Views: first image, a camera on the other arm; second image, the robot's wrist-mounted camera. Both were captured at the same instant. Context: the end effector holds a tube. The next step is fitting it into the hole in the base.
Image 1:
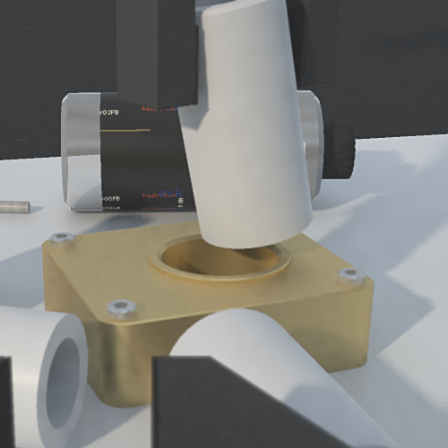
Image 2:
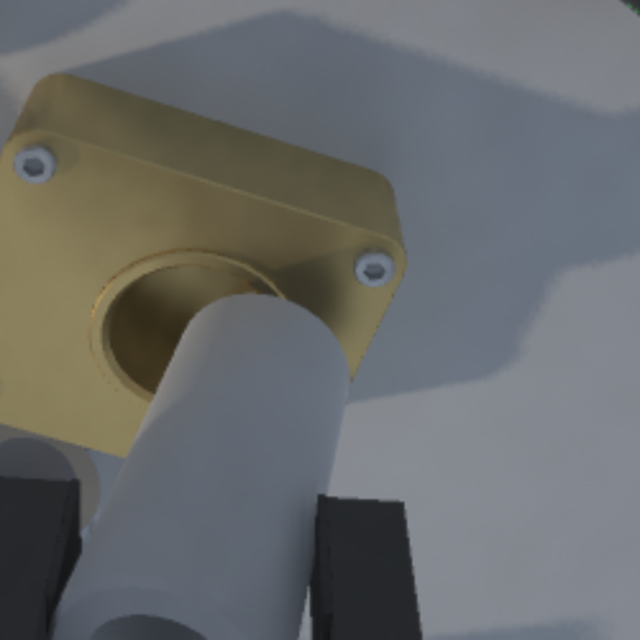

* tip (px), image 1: [256, 223]
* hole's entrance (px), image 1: [219, 253]
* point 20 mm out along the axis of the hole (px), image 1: [221, 173]
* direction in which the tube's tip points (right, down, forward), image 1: [0.20, 0.86, 0.48]
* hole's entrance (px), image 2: [193, 341]
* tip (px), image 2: [263, 368]
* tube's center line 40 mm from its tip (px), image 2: [197, 567]
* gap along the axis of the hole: 5.3 mm
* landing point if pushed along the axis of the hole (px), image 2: [263, 346]
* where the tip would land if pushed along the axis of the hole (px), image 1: [255, 243]
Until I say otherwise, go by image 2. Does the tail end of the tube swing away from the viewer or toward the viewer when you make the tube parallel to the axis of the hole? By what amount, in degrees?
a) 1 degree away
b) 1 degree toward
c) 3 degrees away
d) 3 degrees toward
c
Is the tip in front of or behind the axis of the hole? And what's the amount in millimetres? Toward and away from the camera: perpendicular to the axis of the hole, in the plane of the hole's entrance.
0.0 mm
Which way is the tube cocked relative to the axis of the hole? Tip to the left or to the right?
right
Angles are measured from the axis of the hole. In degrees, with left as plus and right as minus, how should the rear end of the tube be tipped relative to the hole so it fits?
-11°
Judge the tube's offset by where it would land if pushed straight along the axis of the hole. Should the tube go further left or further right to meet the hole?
left
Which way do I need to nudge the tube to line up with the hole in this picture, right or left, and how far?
Left, 11.7 mm
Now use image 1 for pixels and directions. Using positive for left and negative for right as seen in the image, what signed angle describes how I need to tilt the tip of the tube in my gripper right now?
10°
